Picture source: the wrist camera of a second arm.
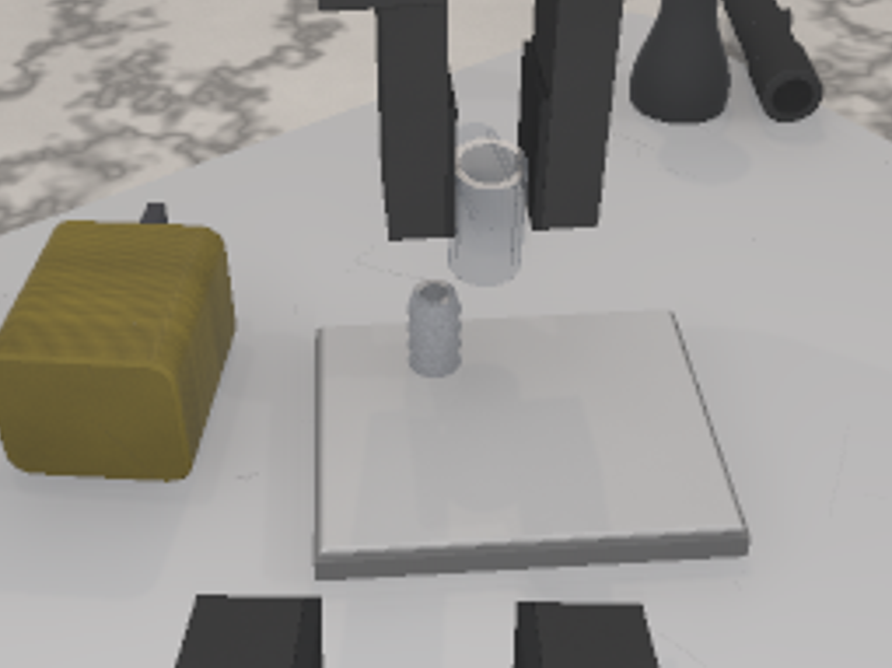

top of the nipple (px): (433, 292)
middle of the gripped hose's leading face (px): (484, 261)
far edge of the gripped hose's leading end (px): (483, 236)
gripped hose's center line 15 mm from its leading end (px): (486, 212)
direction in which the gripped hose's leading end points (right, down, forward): [0.00, 0.71, 0.71]
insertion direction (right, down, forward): [0.02, 0.80, 0.60]
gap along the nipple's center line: 1.2 mm
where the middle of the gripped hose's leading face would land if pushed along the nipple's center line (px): (484, 266)

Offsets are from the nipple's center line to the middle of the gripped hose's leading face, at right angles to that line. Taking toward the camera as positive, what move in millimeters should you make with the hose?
9.3 mm

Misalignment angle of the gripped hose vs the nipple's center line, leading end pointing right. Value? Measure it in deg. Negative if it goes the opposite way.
-1

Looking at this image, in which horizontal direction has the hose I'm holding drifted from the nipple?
To the right.
